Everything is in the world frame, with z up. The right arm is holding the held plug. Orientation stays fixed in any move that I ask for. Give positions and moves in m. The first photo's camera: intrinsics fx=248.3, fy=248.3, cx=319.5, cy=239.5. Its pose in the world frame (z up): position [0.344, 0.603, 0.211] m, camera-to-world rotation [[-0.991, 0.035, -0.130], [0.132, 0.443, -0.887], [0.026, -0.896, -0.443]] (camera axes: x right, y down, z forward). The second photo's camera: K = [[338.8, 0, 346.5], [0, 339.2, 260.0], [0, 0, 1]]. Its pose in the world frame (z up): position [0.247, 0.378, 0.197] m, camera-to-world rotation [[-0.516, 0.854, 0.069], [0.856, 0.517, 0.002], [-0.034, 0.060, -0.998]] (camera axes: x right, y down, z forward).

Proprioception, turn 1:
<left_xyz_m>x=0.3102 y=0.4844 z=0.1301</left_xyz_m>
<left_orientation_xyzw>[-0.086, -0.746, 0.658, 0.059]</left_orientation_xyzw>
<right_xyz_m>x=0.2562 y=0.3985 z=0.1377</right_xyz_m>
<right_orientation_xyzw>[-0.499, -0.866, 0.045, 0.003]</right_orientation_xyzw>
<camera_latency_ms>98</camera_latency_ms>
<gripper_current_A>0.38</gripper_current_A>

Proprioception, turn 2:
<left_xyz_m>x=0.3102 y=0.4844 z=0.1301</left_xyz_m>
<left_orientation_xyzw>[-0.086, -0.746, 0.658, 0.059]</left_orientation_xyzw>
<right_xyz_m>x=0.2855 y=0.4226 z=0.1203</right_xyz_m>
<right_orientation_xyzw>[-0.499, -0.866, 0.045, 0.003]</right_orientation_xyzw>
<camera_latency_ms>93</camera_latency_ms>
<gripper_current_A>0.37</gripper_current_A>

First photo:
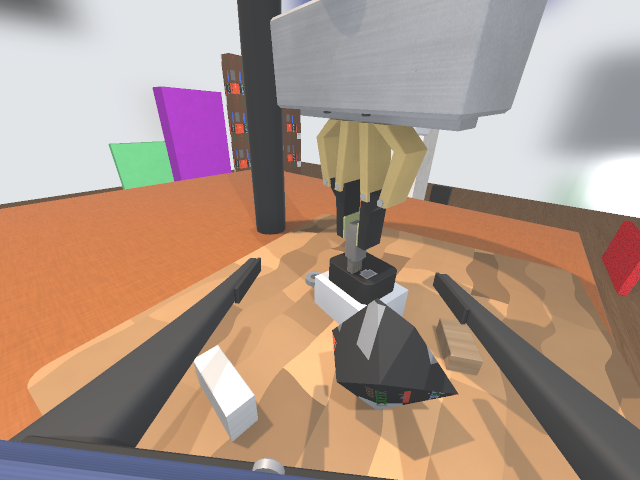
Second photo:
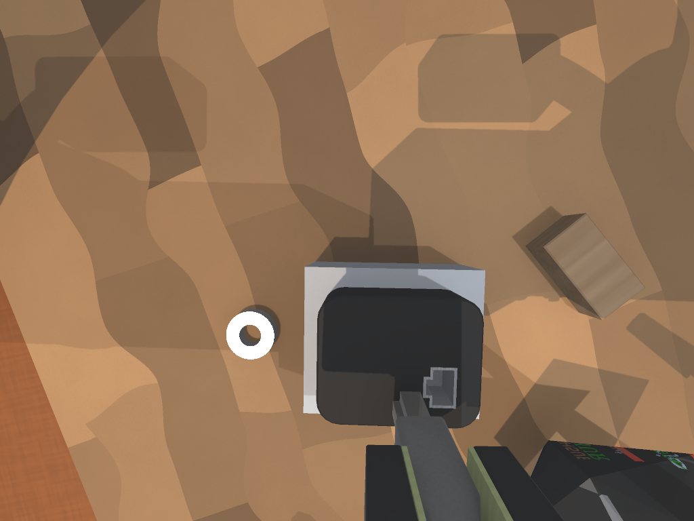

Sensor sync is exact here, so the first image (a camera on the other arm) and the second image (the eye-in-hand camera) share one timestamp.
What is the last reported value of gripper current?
0.37 A

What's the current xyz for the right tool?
x=0.2855 y=0.4226 z=0.1203

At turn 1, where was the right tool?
x=0.2562 y=0.3985 z=0.1377
